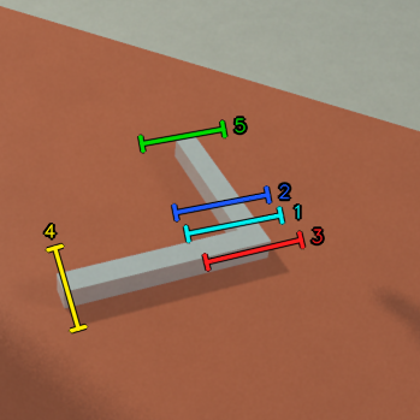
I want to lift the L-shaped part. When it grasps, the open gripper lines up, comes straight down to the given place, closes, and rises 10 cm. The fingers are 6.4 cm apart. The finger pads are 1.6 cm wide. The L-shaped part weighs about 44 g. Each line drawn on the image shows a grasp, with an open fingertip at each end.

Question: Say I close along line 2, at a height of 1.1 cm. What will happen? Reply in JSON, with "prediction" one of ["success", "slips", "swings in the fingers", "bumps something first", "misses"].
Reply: {"prediction": "success"}
